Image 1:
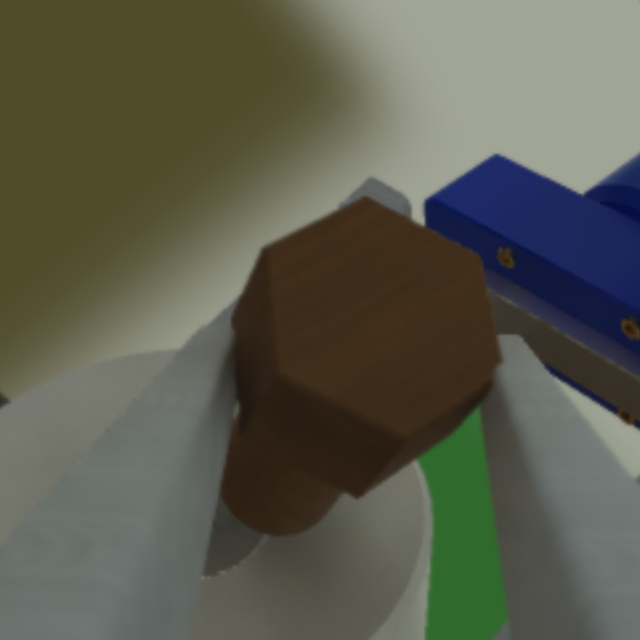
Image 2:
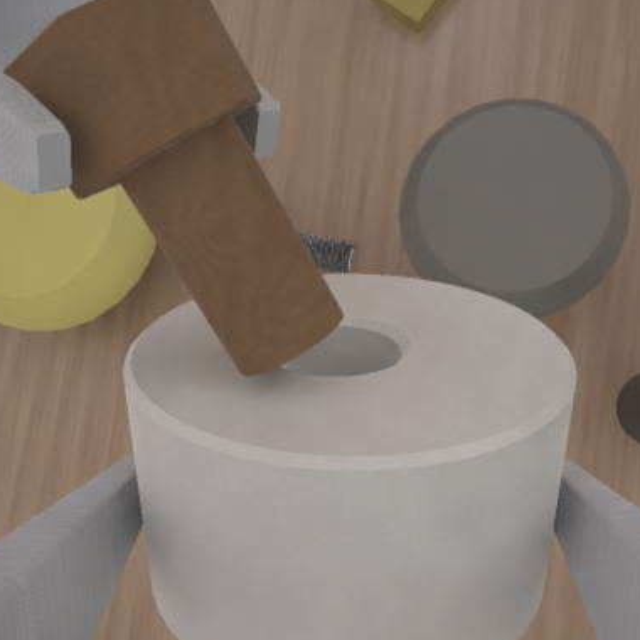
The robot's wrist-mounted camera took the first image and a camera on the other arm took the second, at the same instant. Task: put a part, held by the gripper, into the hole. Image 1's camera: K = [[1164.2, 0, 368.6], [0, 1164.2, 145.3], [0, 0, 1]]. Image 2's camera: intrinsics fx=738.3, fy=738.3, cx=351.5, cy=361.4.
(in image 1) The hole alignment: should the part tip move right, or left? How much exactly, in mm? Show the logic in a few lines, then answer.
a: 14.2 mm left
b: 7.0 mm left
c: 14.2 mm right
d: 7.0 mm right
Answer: Leading end at (277, 472), hole at (189, 510)
Gap along the axis ≈ 5.6 mm
Pushed straight in, it lands at (278, 498)
Its miss has a component of 89.2 px right
Scale that way ≈ 6.3 px/mm
Offset = 89.2 / 6.3 = 14.2 mm
So: a
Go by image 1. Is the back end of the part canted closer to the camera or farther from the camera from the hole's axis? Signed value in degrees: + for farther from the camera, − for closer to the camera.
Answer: -27
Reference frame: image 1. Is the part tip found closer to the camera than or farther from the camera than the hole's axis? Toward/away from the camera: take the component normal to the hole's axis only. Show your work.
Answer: Image 1: leading end at (277, 472), hole at (189, 510)
Image 2: leading end at (291, 342), hole at (335, 343)
Let g be the gap along the axis, d the offset away from image 1's camera, and s the offset to the right in image 1
s ≈ 14.2 mm
In image 1 it looks 4.4 mm out along the axis: 0.71 g + 0.7 d - 0.04 s = 4.4
In image 2 it looks 0.2 mm out along the axis: 0.91 g - 0.24 d - 0.32 s = 0.2
Solving: g = 5.6 mm, d = 1.4 mm
So: farther
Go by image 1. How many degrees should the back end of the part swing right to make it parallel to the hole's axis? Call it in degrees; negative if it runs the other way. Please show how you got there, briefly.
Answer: Leading end at (277, 472)
50 mm back along its center line: (371, 330)
If it were straight, that would be at (275, 201)
The difference has a component of 81.5 px right
At about 7.52 px/mm, that's 81.5 / 7.52 = 10.8 mm
Its back end leans asin(10.8 / 50) = 12° that way, so its leading end points left
So: -12
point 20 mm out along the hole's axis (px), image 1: (183, 412)
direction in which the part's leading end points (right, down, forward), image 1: [-0.30, 0.57, 0.76]
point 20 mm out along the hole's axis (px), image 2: (335, 239)
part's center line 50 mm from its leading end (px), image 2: (124, 62)
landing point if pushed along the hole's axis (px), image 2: (292, 371)
